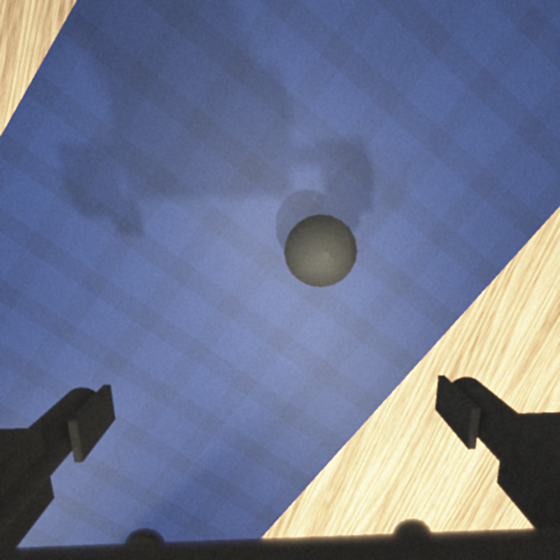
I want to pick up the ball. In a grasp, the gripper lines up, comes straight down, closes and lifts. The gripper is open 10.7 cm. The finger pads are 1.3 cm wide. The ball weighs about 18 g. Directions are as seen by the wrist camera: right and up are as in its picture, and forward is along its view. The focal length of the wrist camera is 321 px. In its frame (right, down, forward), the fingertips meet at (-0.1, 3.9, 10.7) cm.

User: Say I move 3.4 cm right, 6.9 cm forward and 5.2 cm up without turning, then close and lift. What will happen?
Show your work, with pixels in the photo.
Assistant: Open fingertips: (242, 257) and (437, 253)
Their height above the table: 1.8 cm
Way in: clear.
The fingers overlap it by 2.1 cm from their tips.
Width at the pads: 3.8 cm
Once gripped, the pads press on it head-on.
Weight: about 18 g
Center of mass: (320, 251), 0.3 cm horizontally from the middle of where it's gripped
The pads can hold that.
Answer: It's held firmly, and lifts cleanly.

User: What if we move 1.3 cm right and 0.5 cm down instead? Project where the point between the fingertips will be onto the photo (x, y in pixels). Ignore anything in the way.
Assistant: (316, 410)

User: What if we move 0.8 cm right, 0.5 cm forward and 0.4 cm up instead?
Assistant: (299, 380)

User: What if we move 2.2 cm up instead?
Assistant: (276, 331)

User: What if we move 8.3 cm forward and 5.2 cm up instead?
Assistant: (277, 258)

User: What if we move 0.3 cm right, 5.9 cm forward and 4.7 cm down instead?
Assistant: (283, 445)

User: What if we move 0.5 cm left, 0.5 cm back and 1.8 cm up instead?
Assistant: (260, 346)

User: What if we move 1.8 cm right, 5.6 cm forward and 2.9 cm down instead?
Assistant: (312, 412)

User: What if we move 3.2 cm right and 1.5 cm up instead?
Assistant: (373, 352)
